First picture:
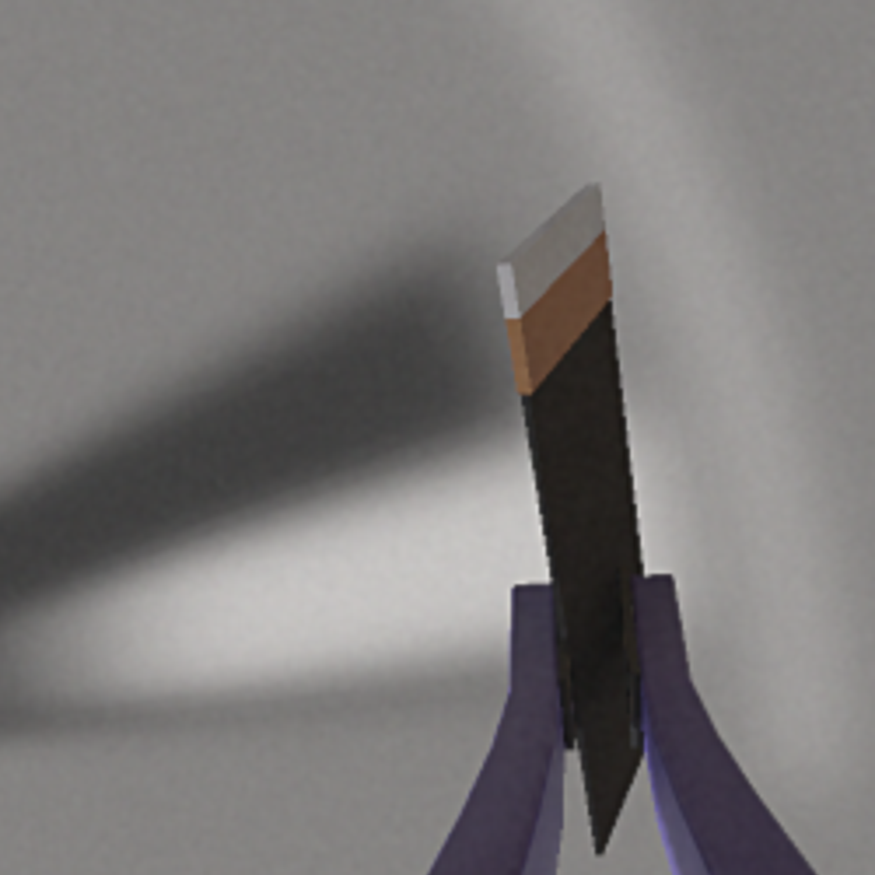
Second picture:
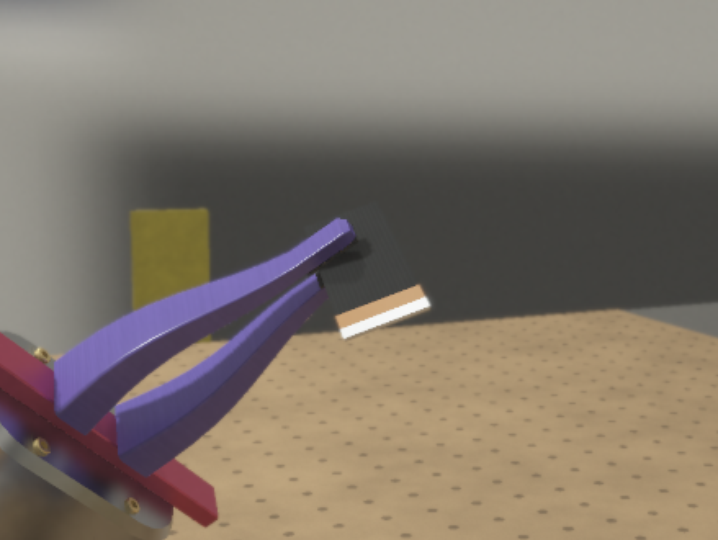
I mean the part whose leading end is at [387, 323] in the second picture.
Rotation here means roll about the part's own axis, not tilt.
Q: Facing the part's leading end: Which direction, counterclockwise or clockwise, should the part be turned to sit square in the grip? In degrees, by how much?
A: 19 degrees counterclockwise

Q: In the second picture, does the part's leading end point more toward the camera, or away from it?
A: toward

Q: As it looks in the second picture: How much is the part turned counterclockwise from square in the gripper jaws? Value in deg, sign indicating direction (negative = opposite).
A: -19

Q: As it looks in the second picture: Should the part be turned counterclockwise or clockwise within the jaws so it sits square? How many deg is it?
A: 19 degrees counterclockwise
